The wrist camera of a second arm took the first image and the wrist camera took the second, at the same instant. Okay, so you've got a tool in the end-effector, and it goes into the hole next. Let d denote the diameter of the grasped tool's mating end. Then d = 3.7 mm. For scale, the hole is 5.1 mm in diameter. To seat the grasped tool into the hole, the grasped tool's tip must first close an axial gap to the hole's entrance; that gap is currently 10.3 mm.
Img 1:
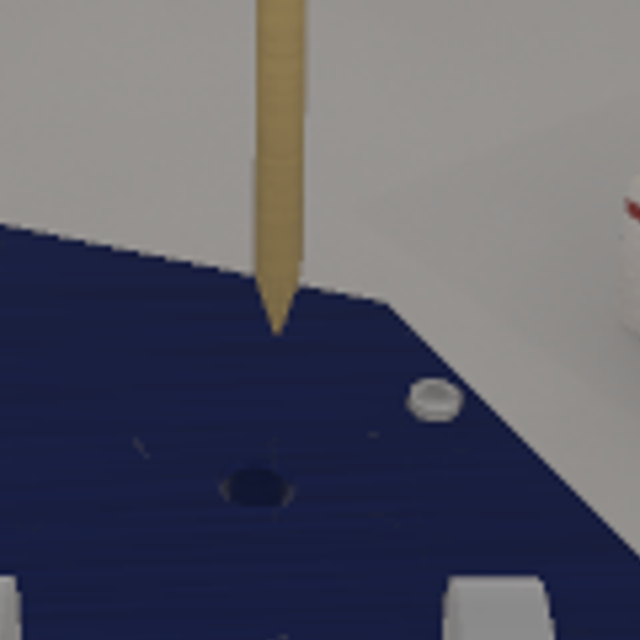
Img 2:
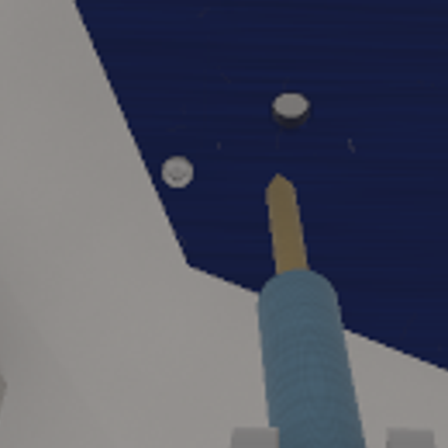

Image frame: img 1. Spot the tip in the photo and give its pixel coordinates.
(277, 330)
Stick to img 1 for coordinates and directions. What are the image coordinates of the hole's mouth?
(257, 482)
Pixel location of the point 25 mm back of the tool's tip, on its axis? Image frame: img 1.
(281, 49)
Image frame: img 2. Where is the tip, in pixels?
(278, 176)
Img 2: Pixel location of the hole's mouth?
(290, 111)
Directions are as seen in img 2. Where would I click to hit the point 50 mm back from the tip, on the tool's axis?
(304, 353)
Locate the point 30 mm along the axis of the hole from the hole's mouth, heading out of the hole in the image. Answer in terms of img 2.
(293, 193)
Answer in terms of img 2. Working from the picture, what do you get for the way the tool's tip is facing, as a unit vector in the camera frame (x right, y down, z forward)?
[-0.09, -0.32, 0.94]
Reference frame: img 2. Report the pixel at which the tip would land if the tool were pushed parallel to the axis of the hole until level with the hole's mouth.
(278, 149)
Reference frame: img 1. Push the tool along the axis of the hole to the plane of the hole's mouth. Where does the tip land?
(268, 437)
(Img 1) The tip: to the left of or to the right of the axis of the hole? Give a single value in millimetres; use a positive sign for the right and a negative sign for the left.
1
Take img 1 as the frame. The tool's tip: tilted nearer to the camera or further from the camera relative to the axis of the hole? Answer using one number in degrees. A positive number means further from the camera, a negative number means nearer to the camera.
-0.3
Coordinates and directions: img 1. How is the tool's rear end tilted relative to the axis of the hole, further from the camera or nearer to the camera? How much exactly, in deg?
Further, 0.3°
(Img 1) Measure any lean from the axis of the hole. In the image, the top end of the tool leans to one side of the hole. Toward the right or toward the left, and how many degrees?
Toward the left, 3.1°
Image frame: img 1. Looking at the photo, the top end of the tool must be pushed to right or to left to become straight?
right
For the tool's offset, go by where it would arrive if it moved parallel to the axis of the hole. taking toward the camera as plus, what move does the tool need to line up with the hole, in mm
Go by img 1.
+6 mm
